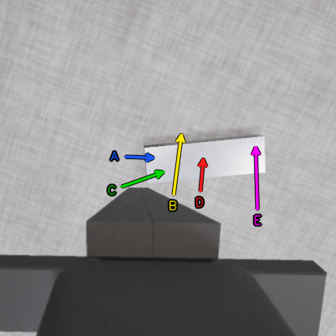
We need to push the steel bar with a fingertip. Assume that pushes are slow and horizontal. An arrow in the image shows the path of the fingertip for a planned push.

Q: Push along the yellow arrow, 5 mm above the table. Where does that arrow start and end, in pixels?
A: From [173, 194] to [181, 135]

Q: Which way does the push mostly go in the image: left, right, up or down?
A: up

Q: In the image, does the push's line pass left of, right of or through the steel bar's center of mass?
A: Left of it

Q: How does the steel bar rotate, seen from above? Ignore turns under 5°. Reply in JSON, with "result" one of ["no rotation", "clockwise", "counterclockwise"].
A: {"result": "clockwise"}
